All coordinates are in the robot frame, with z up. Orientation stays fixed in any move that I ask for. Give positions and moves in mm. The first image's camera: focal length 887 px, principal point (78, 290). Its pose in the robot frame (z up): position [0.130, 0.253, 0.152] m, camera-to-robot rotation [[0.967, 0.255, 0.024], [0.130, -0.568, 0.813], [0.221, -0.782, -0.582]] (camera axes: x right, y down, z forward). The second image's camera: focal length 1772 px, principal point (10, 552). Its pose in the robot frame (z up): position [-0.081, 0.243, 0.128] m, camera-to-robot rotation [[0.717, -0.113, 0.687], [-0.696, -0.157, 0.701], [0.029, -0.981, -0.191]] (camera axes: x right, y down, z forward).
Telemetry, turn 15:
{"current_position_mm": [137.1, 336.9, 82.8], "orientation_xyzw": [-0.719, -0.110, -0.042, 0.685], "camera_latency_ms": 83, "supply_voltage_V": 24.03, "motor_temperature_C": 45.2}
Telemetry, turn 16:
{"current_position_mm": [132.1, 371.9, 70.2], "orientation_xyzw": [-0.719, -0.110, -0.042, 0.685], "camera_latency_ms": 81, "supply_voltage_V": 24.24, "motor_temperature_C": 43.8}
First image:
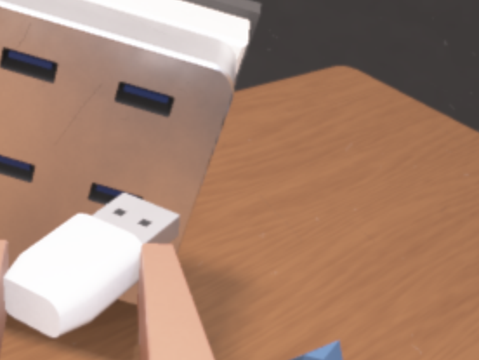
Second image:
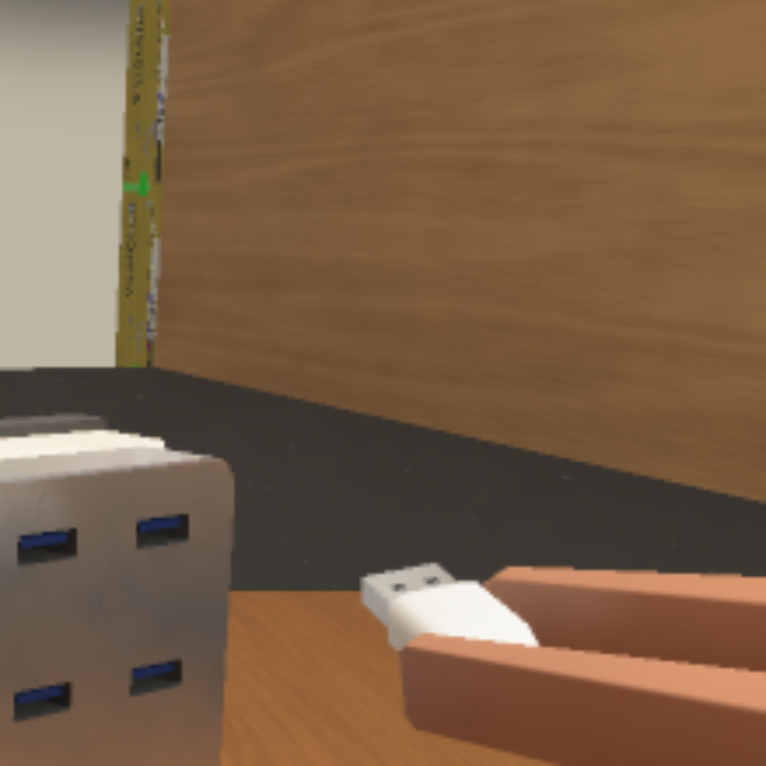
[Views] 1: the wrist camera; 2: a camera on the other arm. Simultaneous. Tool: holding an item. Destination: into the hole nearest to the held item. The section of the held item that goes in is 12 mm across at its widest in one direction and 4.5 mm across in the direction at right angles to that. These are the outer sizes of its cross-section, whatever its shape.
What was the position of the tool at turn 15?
[137.1, 336.9, 82.8]
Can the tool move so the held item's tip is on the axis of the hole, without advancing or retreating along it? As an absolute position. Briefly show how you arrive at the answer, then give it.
Now at [132.1, 371.9, 70.2]
Move by [-7.2, 0.4, 2.0]
x: 132.1 - 7.2 = 124.9
y: 371.9 + 0.4 = 372.3
z: 70.2 + 2.0 = 72.2
Answer: [124.9, 372.3, 72.2]
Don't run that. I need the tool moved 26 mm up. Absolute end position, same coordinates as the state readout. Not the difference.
[132.1, 371.9, 96.2]
